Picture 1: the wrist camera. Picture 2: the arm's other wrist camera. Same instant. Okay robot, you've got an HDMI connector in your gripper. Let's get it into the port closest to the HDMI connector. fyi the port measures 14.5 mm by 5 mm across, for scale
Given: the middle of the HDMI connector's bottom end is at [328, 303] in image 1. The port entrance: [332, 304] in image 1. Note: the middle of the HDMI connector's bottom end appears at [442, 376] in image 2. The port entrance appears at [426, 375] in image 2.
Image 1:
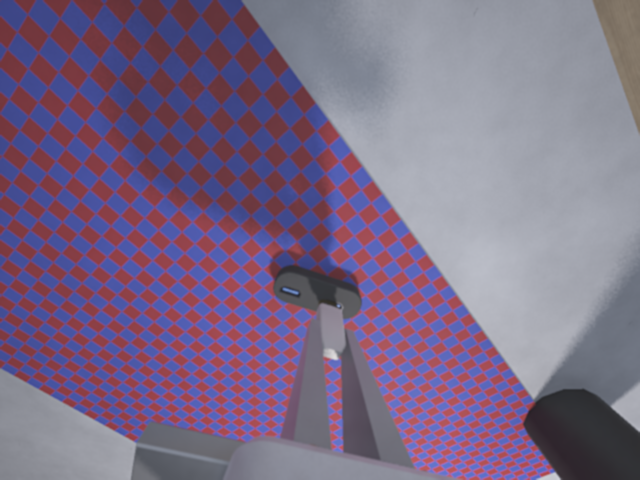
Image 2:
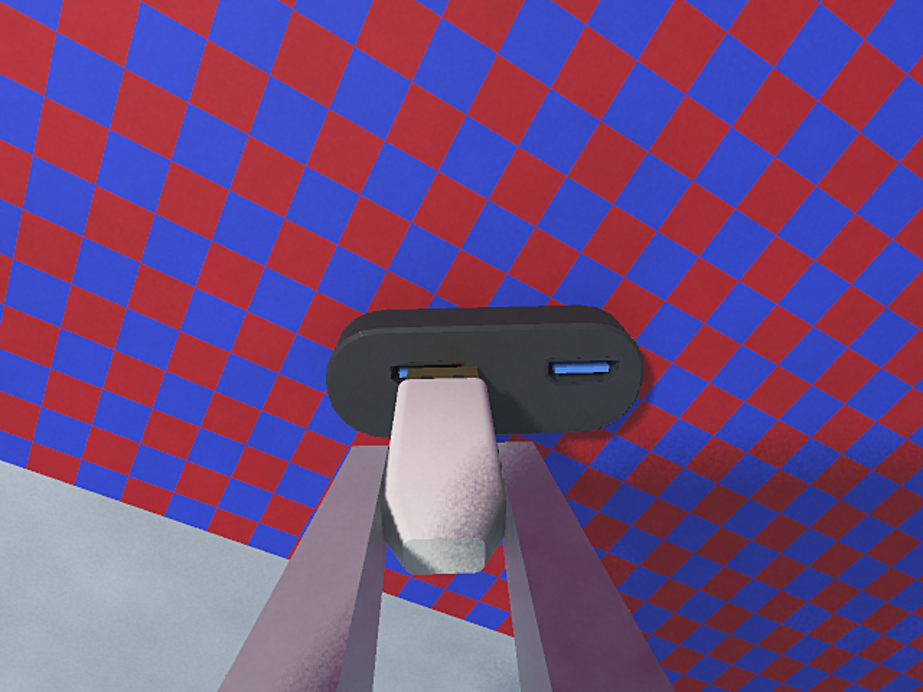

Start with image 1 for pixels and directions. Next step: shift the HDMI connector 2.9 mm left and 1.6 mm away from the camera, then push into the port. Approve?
Not yet. That move goes the wrong way. Shift the HDMI connector 2.9 mm right and 1.6 mm away from the camera. Then slide it straight in.
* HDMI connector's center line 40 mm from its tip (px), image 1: [330, 346]
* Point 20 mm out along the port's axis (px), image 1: [334, 323]
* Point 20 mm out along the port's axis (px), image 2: [423, 433]
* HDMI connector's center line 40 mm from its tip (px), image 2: [444, 523]
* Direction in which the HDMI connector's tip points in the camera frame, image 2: [-0.03, -0.42, 0.91]
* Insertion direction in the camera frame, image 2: [-0.03, -0.42, 0.91]
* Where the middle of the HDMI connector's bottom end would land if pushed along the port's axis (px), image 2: [442, 376]
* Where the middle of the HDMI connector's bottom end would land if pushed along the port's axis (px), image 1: [328, 303]
